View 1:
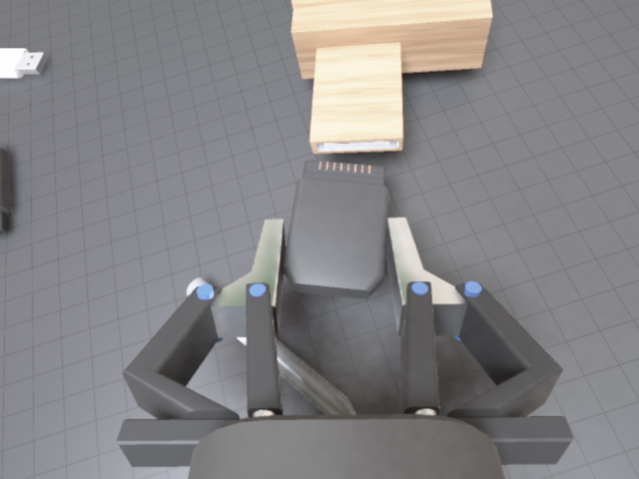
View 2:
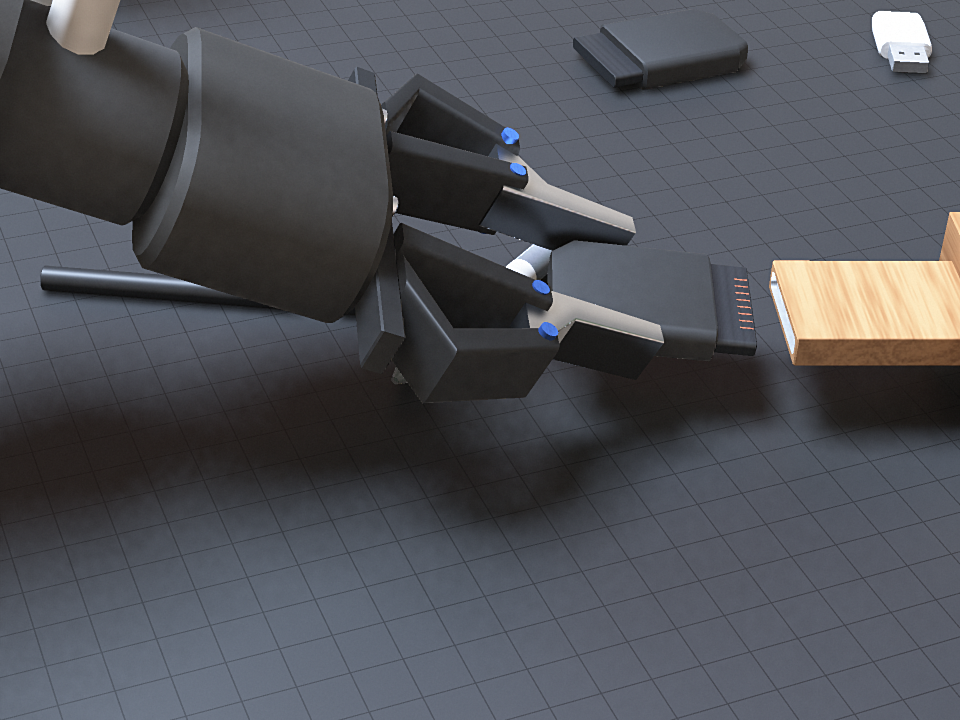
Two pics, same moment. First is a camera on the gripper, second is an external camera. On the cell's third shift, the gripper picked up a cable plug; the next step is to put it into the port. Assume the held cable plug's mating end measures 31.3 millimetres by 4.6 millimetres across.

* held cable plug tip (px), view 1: (345, 166)
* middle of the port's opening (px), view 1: (356, 145)
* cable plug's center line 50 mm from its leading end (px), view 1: (332, 284)
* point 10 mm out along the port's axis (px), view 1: (355, 167)
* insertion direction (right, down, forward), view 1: [0.05, -0.91, 0.42]
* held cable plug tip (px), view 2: (750, 311)
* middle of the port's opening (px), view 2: (782, 311)
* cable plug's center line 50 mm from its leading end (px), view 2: (559, 291)
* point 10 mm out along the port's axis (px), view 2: (744, 311)
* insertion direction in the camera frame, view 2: [1.00, 0.00, 0.07]
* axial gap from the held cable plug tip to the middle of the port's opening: 7 mm
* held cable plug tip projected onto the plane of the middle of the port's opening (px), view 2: (778, 311)
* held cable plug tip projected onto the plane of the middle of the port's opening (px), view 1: (345, 150)
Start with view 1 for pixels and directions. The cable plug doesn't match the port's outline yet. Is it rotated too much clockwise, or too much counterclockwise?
It's rotated too much clockwise.
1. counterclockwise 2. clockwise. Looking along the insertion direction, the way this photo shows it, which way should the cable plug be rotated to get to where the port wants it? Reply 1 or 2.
1
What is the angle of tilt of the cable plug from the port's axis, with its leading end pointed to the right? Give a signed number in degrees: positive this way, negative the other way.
+3
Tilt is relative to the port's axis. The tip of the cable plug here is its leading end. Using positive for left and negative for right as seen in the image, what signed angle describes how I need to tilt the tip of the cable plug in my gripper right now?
3°
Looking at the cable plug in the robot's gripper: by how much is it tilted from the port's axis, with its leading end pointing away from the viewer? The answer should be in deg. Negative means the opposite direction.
+5
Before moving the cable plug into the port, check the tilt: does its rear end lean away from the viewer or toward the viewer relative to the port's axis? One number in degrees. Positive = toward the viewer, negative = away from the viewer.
+5
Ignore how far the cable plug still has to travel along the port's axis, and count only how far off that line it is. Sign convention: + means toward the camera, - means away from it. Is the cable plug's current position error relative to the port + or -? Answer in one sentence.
The error is -.
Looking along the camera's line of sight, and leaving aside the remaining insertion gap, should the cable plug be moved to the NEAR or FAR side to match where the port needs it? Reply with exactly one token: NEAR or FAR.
NEAR
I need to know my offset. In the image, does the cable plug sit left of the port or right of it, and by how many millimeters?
Left of it, 4 mm
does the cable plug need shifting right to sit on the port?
yes
